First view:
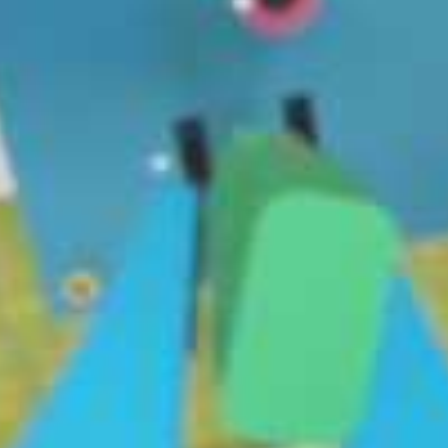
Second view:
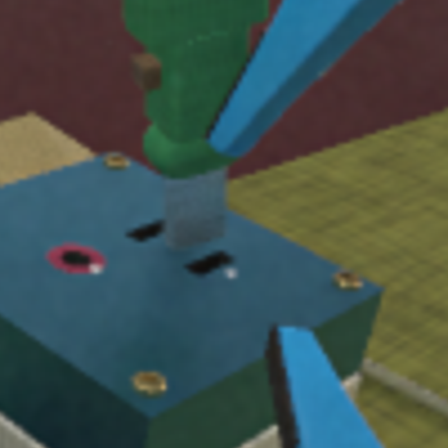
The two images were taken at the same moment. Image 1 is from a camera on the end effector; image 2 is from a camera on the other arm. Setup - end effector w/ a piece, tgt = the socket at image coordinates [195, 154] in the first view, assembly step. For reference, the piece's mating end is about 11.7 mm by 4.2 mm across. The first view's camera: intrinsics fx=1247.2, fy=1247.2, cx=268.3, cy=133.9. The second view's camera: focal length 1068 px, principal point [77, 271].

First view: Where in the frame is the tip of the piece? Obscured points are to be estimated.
[240, 164]
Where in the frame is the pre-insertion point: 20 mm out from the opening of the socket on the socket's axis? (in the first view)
[209, 221]
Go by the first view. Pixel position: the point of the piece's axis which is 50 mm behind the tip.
[284, 265]
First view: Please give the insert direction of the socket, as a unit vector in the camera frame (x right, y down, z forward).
[-0.15, -0.42, 0.90]
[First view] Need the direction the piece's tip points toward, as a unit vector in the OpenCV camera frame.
[-0.11, -0.19, 0.98]
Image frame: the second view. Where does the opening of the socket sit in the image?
[210, 263]
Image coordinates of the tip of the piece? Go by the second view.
[194, 238]
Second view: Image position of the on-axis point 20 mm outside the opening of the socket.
[229, 170]
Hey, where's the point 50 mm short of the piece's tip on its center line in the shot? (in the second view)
[196, 4]
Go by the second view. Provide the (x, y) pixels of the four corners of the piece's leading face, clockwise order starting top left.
[164, 240], [215, 225], [224, 236], [173, 251]
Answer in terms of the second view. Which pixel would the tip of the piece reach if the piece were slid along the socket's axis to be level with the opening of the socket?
[192, 247]
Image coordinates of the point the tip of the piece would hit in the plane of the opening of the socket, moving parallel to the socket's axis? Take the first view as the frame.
[239, 158]
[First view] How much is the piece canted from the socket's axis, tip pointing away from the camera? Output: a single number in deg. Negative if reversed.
14
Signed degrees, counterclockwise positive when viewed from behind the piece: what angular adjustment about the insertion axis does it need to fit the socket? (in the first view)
+22
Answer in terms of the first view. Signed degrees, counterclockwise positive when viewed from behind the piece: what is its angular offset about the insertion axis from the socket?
-22
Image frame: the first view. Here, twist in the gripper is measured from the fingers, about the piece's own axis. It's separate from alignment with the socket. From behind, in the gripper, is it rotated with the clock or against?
with
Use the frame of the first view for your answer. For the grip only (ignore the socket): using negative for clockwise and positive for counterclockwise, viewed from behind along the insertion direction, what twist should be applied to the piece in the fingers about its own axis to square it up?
9°
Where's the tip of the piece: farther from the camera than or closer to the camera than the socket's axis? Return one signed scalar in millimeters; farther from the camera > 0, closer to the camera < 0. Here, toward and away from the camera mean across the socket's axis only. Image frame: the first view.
2.3
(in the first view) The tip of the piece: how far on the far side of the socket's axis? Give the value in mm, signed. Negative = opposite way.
2.3
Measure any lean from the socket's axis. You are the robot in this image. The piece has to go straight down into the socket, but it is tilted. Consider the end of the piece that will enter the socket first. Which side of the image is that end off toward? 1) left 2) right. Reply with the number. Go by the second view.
2
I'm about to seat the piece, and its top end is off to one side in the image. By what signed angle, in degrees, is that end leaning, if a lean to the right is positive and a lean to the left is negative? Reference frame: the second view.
-8°
